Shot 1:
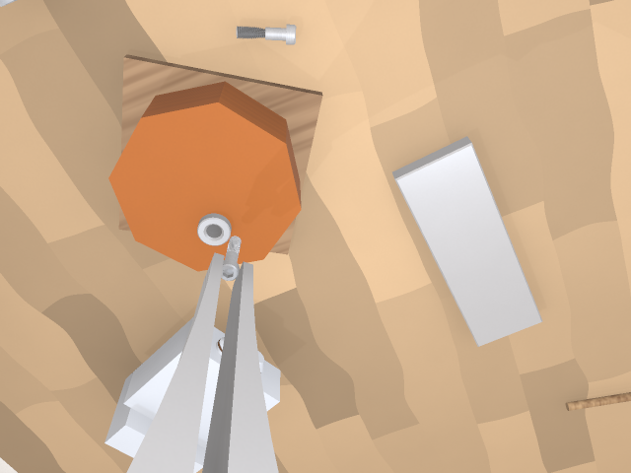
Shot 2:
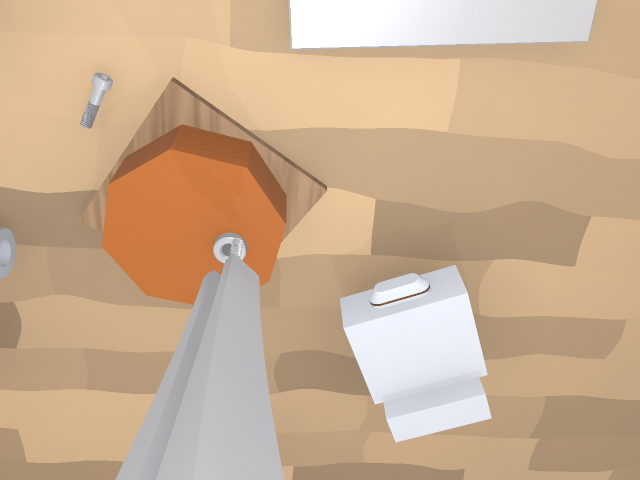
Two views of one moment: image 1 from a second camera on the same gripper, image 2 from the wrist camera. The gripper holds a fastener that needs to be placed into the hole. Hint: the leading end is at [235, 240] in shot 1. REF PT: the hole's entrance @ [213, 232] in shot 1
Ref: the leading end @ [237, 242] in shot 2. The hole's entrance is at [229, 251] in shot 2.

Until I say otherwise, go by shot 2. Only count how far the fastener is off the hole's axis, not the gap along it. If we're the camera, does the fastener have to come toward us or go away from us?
away from us
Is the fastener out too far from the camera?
No
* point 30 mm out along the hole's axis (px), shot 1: [202, 285]
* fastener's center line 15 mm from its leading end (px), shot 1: [229, 265]
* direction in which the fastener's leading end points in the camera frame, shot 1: [0.00, -0.52, 0.85]
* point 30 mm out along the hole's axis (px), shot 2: [220, 306]
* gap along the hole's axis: 5 mm
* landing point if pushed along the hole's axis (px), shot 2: [239, 234]
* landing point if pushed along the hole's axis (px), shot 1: [236, 232]
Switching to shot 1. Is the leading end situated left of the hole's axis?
no
